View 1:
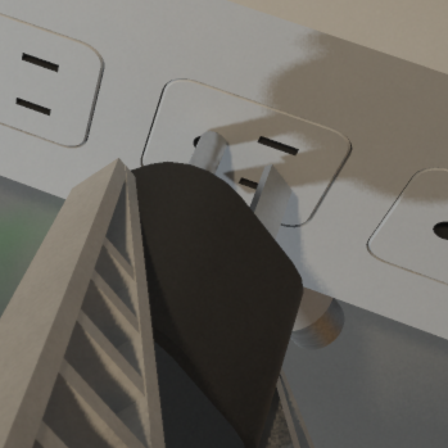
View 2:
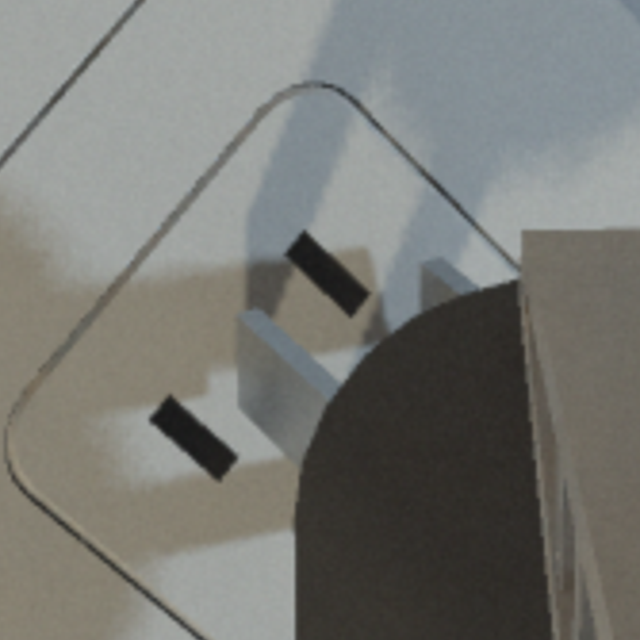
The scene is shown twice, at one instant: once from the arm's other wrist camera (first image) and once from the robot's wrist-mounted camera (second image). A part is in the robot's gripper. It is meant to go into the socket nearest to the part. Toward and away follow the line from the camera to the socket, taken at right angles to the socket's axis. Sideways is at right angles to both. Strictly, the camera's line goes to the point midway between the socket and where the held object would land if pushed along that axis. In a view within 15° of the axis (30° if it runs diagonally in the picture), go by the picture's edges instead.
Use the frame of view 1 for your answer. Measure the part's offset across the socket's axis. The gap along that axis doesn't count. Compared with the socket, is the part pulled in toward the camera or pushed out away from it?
Pushed out

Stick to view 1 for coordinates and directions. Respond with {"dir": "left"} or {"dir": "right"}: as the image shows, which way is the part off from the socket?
{"dir": "left"}

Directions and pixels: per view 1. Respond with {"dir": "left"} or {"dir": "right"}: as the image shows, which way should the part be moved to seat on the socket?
{"dir": "right"}

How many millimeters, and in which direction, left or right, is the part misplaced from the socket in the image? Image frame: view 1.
0.7 mm, left

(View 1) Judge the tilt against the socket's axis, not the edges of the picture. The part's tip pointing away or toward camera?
away

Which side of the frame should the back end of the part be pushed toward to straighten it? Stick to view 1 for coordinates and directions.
Right

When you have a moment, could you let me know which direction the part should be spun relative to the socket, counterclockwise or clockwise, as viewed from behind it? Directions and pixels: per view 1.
Counterclockwise

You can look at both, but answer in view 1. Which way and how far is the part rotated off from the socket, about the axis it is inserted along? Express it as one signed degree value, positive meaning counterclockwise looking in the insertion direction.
-38.7°
